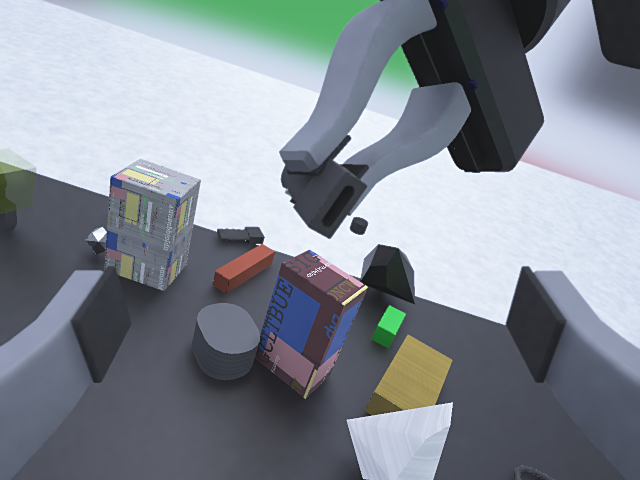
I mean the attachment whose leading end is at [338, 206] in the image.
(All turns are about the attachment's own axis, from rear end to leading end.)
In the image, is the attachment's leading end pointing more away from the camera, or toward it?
toward
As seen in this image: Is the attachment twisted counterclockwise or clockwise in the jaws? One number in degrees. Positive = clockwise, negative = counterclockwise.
-21
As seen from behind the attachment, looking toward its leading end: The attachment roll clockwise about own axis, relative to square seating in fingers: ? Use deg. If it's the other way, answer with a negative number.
21
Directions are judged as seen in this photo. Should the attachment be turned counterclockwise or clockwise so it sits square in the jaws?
clockwise
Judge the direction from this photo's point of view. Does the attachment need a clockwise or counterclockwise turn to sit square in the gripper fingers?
clockwise
